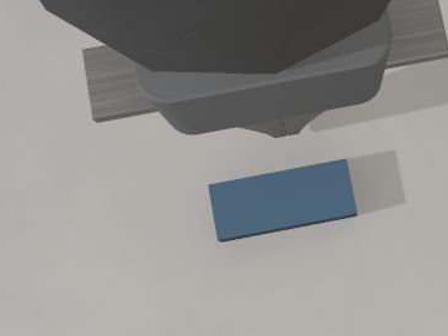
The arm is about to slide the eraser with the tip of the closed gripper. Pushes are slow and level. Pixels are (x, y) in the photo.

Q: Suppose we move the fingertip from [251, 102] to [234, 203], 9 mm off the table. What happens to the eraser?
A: It slides, and turns counterclockwise by about 25° (seen from above).
